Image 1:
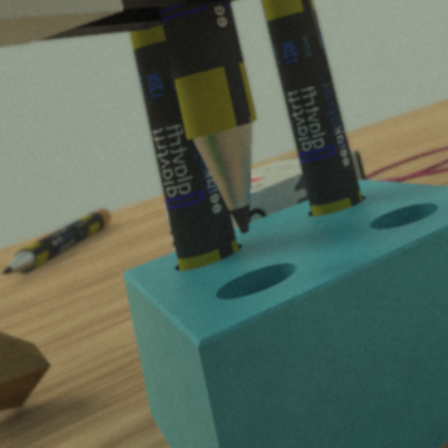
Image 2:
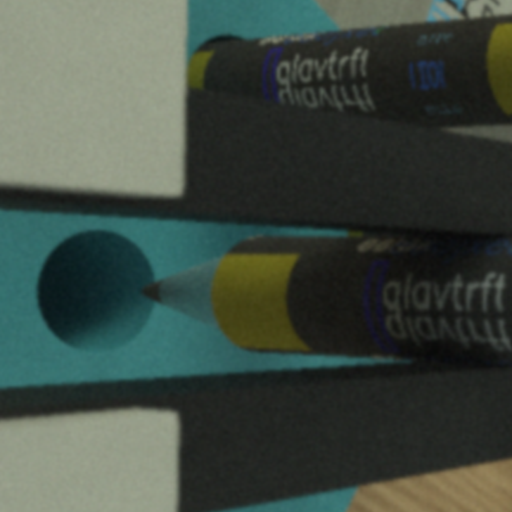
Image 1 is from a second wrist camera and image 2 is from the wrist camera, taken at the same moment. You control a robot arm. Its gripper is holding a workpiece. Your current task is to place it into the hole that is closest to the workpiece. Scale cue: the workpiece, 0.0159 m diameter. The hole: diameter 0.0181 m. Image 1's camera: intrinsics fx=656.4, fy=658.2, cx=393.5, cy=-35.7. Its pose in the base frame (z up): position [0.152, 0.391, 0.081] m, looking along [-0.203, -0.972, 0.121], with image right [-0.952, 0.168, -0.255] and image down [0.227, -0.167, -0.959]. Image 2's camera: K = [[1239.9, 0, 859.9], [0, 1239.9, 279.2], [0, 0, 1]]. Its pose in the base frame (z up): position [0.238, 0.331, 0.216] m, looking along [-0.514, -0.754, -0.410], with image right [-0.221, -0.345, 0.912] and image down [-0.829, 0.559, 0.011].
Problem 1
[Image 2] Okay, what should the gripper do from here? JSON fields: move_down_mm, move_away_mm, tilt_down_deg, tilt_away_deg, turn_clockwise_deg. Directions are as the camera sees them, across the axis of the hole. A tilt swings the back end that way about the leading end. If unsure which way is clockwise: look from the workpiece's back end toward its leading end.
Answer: {"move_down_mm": 0.1, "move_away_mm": 0.1, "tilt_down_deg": 0, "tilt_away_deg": 0, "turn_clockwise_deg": 0}
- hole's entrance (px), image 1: (256, 280)
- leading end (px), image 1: (245, 232)
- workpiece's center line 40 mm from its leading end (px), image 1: (206, 56)
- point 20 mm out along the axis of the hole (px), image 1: (236, 189)
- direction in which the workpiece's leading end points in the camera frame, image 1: [0.25, 0.96, -0.12]
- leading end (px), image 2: (146, 291)
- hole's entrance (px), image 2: (99, 290)
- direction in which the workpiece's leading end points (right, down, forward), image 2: [-0.91, -0.01, 0.41]
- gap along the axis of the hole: 11 mm
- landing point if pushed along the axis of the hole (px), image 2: (98, 290)
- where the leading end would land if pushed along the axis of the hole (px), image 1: (256, 280)
